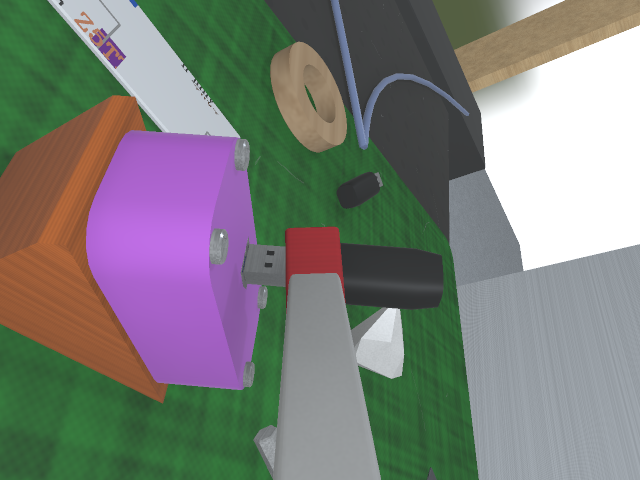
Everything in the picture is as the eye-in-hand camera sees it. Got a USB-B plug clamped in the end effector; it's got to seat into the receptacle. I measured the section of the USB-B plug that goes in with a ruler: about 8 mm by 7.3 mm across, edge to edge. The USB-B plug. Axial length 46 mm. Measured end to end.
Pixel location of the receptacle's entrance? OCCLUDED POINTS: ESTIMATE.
(246, 265)
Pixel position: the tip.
(247, 266)
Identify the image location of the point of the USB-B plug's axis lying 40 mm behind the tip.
(412, 279)
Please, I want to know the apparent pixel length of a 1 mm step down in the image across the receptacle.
4.1
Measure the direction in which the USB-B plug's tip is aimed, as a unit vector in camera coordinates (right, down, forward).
[-1.00, -0.08, 0.04]
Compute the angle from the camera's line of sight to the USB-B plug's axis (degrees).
80 deg
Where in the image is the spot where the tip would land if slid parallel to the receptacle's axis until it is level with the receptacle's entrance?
(246, 265)
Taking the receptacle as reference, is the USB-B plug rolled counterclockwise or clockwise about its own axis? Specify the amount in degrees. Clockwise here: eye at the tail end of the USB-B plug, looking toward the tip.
0 deg
